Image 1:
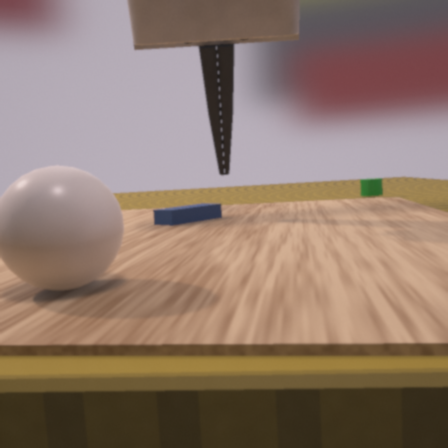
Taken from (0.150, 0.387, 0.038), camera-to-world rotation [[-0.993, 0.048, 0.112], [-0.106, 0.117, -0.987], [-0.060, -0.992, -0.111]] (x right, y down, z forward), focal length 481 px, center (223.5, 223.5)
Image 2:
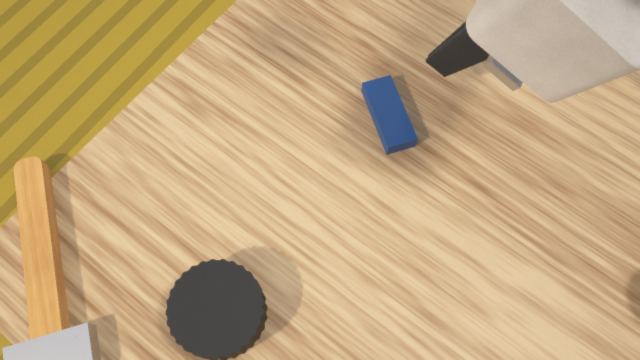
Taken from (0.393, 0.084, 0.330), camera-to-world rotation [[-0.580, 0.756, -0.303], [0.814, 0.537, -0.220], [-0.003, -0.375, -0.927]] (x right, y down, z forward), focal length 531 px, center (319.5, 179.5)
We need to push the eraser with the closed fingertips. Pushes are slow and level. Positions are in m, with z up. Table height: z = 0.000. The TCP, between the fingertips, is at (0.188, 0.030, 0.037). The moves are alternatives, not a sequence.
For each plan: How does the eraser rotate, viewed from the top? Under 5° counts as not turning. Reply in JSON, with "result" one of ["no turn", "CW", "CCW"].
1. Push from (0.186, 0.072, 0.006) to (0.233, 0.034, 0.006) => {"result": "CW"}
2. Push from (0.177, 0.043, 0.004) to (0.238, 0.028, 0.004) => {"result": "CW"}
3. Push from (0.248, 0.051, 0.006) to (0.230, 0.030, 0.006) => {"result": "no turn"}
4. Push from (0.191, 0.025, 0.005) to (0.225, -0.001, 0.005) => {"result": "CCW"}
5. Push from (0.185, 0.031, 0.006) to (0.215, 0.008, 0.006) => {"result": "CCW"}
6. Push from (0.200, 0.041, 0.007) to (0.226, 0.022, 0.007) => {"result": "CW"}
